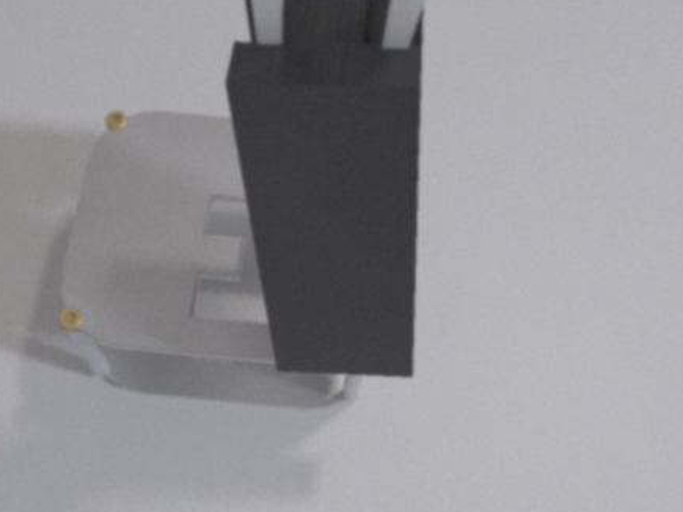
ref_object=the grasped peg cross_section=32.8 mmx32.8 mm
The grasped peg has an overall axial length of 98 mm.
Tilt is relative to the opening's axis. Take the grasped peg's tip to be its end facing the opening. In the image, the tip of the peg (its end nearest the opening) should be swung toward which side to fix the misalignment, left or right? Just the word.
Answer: left

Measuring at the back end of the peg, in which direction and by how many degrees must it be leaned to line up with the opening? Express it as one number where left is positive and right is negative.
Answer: -6°

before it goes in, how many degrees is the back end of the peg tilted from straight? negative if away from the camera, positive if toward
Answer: -14°

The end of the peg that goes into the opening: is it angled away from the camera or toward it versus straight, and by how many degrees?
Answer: Toward the camera, 14°

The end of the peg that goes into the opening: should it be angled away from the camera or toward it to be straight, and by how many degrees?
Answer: Away from the camera, 14°

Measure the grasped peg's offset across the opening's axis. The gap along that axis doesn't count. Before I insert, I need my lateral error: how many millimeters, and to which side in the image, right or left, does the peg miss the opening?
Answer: 22.7 mm, right

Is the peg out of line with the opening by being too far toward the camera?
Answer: Yes
